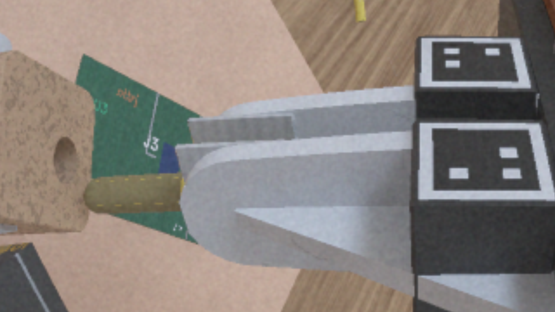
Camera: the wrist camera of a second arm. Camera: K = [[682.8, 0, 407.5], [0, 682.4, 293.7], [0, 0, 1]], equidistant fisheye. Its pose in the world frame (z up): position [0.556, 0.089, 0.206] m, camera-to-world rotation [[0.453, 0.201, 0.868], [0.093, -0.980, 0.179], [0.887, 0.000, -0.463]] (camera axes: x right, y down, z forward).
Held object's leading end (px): [86, 196]
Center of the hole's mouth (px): [66, 160]
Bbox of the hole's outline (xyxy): [53, 136, 77, 185]
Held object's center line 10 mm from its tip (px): [141, 193]
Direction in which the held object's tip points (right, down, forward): [-1.00, 0.00, 0.04]
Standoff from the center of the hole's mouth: 0.8 mm
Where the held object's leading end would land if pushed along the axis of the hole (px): [81, 196]

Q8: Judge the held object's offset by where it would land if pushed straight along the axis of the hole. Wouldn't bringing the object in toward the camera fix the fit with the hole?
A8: Yes

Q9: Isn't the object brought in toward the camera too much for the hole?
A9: No

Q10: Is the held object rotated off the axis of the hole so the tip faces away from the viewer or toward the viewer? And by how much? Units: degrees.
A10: 0 degrees

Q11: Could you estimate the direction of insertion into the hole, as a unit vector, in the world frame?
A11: [-0.42, -0.09, -0.90]

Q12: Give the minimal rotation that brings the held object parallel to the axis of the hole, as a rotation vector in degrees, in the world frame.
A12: [0, 0, 0]

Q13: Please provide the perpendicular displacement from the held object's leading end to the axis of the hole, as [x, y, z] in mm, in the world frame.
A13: [-6.0, 3.7, 2.4]

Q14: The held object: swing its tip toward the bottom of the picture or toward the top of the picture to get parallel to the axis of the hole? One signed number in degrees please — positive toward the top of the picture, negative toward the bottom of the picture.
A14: 0
